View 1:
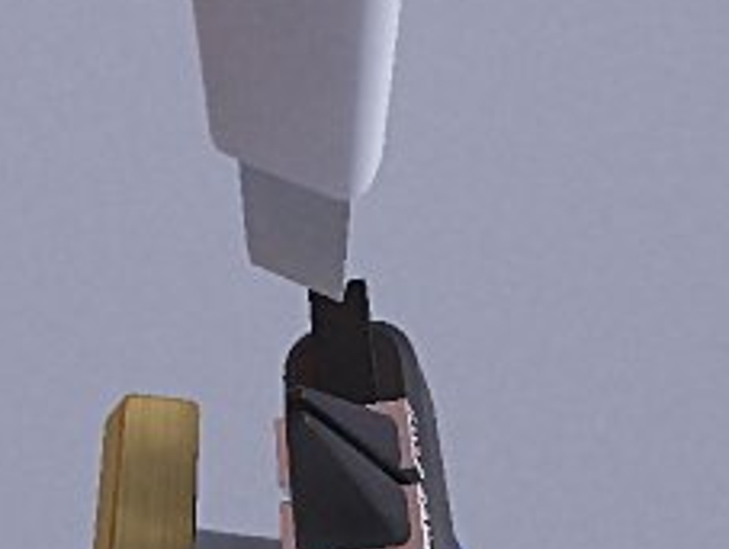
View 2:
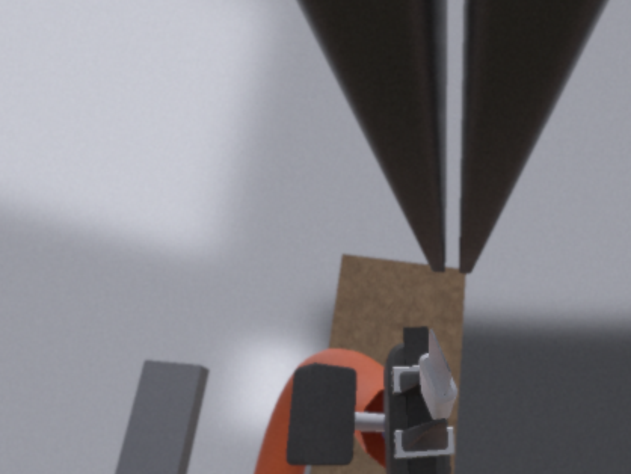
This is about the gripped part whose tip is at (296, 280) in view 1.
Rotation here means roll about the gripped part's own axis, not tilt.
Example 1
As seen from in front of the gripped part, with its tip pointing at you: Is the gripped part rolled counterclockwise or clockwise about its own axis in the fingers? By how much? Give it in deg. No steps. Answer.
Counterclockwise, 20°

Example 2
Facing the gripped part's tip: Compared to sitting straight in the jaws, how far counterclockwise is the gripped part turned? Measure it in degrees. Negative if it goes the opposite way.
20

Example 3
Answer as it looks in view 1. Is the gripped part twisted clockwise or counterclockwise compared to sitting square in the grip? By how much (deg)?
Clockwise, 20°

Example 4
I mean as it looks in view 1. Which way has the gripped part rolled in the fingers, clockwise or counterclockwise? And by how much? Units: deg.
Clockwise, 20°
